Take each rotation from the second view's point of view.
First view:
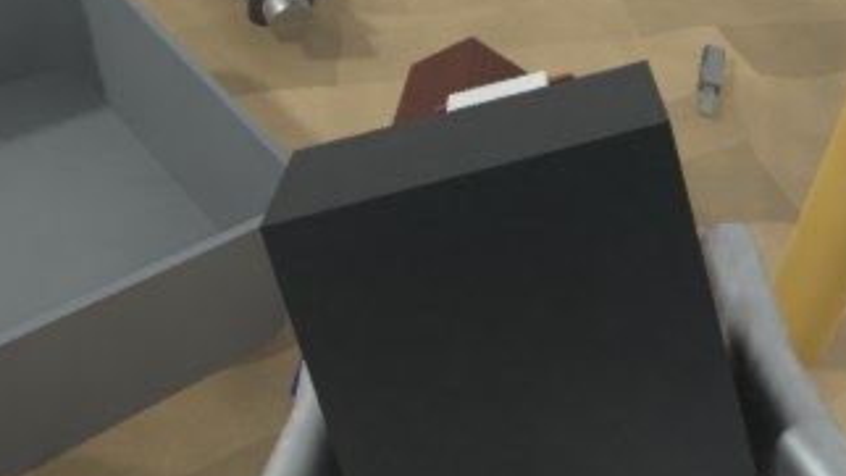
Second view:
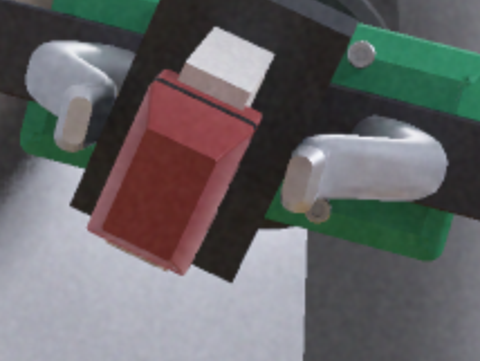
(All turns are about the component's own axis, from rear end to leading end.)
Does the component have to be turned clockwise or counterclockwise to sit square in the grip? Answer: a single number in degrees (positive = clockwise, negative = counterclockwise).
-11
